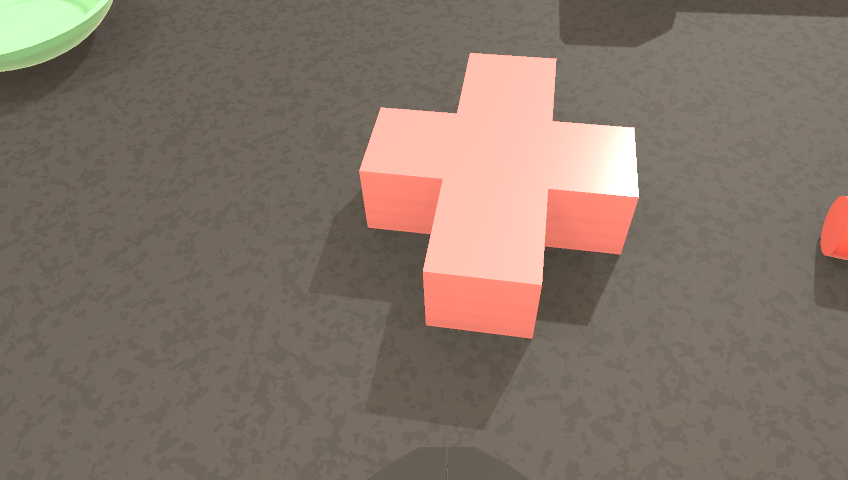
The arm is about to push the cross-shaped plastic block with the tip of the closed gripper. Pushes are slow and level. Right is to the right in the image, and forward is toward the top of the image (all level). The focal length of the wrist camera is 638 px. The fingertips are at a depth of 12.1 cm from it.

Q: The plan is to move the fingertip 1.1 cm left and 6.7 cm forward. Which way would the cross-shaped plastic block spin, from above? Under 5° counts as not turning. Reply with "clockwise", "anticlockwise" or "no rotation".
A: clockwise
